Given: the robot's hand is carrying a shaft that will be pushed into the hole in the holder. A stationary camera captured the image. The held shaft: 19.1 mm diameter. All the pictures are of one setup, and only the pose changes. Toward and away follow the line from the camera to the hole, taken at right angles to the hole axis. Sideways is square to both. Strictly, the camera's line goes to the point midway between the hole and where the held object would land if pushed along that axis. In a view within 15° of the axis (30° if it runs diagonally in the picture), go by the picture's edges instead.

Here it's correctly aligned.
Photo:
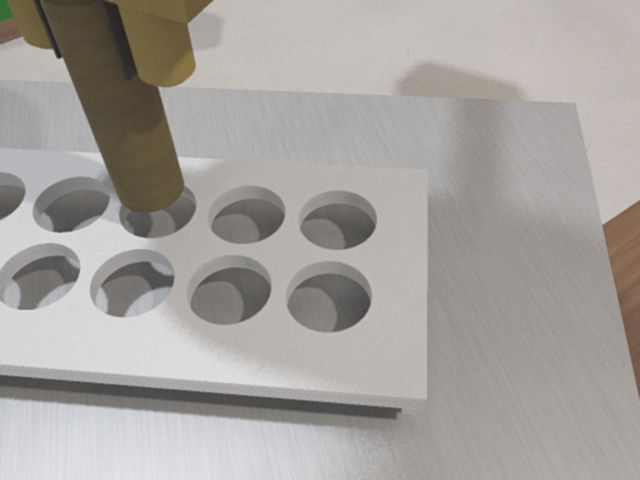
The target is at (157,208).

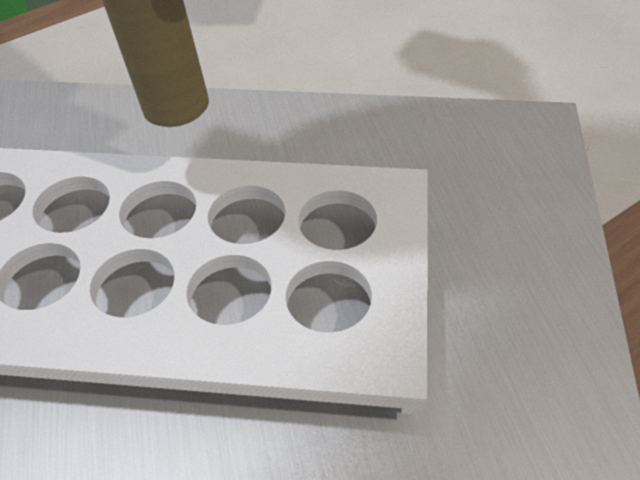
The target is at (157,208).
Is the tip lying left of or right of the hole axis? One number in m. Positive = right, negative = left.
0.0132

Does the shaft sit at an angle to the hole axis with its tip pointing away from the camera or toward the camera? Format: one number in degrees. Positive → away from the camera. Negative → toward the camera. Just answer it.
-3.0

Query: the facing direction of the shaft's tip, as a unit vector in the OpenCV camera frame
[0.09, 0.66, 0.75]

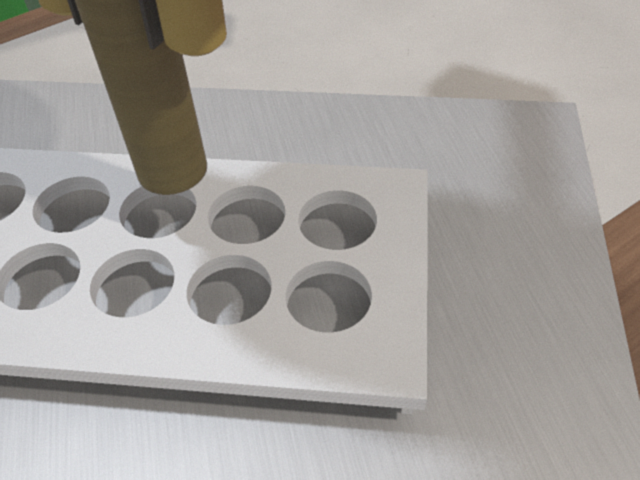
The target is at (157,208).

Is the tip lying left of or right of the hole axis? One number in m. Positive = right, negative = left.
0.0071

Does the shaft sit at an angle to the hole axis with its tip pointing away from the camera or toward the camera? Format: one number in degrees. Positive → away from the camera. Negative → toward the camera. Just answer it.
0.0

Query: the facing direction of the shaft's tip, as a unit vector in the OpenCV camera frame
[0.03, 0.63, 0.77]

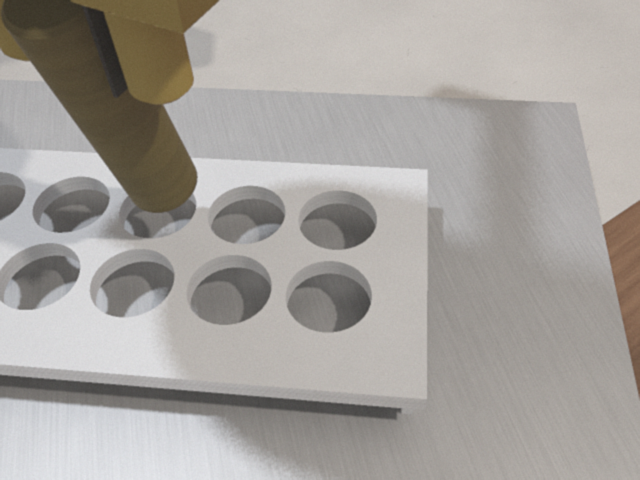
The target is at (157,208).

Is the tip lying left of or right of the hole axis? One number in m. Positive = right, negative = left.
0.0038

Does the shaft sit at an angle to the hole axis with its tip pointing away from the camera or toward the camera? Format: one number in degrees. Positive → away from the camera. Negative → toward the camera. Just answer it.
9.6

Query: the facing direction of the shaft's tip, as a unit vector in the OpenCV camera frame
[0.12, 0.45, 0.88]

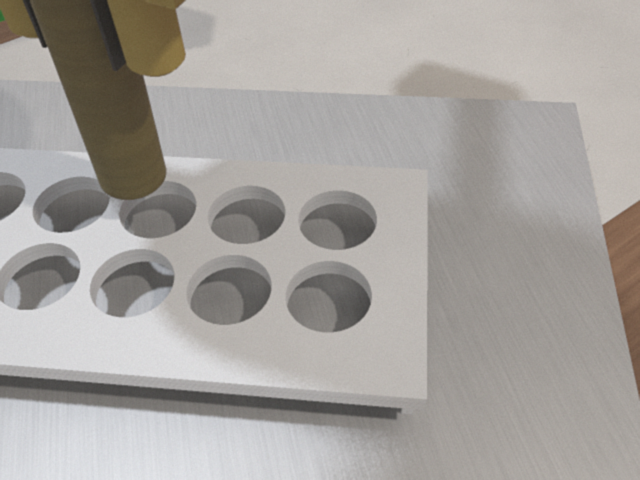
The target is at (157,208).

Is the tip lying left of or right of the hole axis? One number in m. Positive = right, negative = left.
-0.0036

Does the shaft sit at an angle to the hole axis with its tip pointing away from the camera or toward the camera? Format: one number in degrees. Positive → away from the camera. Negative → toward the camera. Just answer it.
4.0

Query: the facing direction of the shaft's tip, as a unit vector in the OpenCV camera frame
[-0.02, 0.59, 0.81]

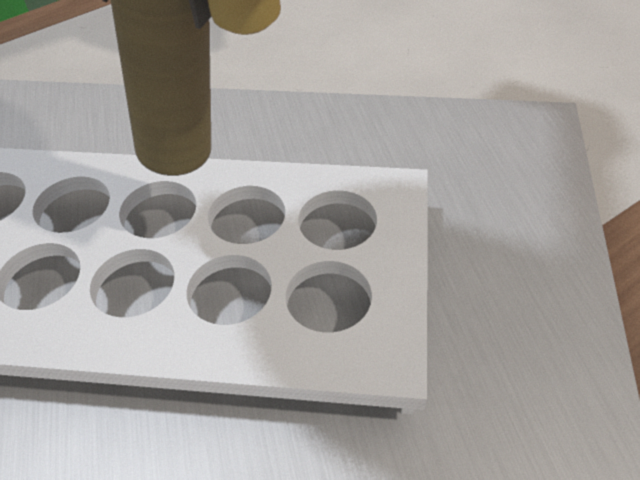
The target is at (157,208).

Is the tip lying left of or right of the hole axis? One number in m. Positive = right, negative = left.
0.0087

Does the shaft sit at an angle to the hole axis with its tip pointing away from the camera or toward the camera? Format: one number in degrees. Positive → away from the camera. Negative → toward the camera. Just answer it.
8.7

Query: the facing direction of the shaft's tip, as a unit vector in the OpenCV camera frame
[-0.13, 0.55, 0.83]

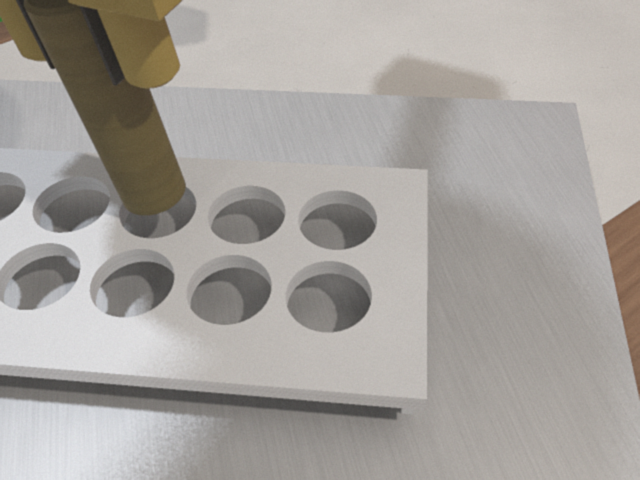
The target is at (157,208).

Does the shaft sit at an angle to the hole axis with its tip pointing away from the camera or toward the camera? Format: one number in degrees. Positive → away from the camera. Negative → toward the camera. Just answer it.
-2.9

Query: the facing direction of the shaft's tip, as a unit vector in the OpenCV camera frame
[0.12, 0.64, 0.76]

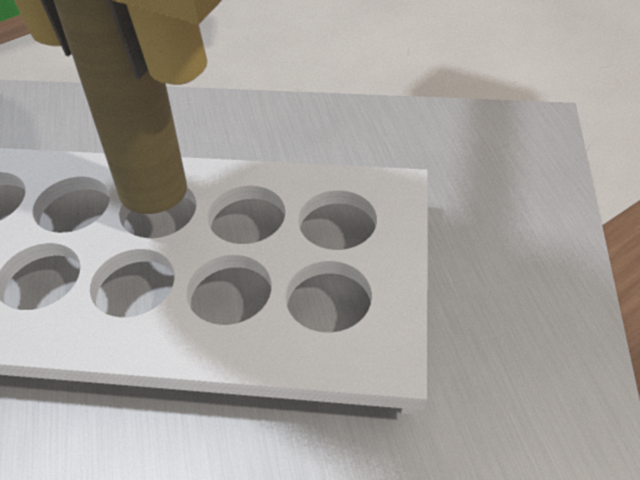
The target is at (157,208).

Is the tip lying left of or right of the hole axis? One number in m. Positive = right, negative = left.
0.0004

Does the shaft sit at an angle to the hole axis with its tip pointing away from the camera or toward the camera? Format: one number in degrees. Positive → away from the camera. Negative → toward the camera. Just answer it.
-0.4

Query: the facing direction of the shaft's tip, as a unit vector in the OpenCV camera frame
[0.00, 0.65, 0.76]
